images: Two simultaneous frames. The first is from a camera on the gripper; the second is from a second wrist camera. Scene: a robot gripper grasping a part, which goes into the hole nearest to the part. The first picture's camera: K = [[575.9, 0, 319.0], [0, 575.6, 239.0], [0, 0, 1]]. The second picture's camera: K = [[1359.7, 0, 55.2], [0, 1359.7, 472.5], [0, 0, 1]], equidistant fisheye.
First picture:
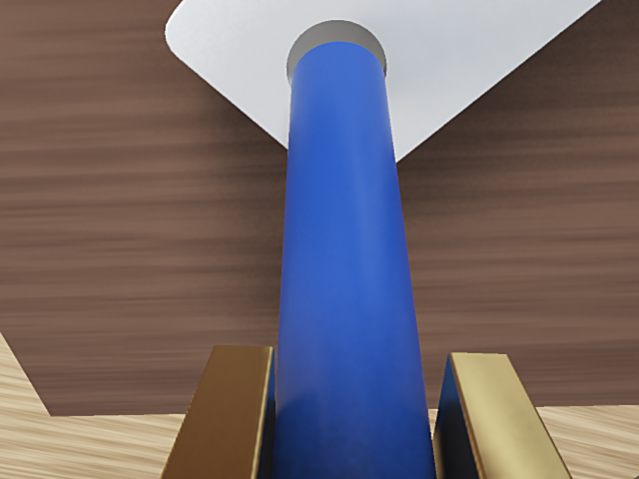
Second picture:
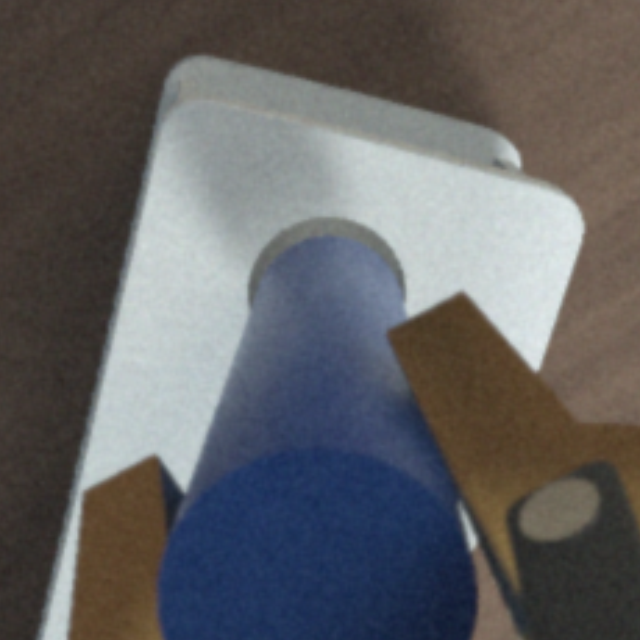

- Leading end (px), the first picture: (338, 83)
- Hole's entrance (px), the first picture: (336, 70)
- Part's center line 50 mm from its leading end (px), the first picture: (345, 277)
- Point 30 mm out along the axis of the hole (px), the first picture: (338, 140)
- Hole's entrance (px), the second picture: (327, 294)
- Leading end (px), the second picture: (329, 309)
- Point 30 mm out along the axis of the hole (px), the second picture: (350, 374)
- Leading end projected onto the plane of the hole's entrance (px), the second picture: (324, 294)
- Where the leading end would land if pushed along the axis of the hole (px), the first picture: (337, 71)
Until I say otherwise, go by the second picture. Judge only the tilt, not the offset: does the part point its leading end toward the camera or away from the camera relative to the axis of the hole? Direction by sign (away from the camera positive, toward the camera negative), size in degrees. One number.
9.5
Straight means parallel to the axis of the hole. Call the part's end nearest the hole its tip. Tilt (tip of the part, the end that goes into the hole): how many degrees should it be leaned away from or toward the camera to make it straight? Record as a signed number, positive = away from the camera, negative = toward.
-9.5°
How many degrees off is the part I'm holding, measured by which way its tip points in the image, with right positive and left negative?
3.0°
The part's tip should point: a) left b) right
a
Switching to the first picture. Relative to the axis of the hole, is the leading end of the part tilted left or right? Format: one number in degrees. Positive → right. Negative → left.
-0.1
